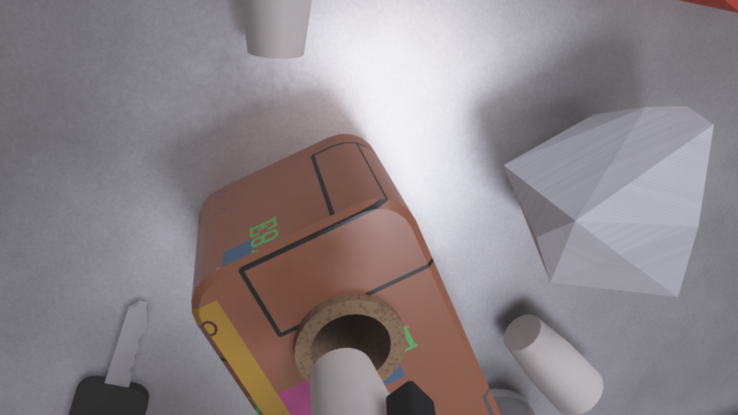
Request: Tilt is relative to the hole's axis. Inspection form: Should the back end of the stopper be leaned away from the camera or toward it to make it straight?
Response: The back end should be leaned 3° toward the camera.
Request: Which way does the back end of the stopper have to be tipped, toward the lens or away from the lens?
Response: Toward the lens
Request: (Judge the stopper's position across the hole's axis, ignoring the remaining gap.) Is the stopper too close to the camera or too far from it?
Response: Too close
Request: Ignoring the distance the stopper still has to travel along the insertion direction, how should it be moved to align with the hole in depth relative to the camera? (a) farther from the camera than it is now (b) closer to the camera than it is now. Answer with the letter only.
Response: a
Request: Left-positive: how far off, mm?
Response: 3.5 mm
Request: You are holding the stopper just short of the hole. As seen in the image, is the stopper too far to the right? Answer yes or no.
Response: No
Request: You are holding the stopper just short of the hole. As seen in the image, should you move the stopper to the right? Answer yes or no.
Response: Yes
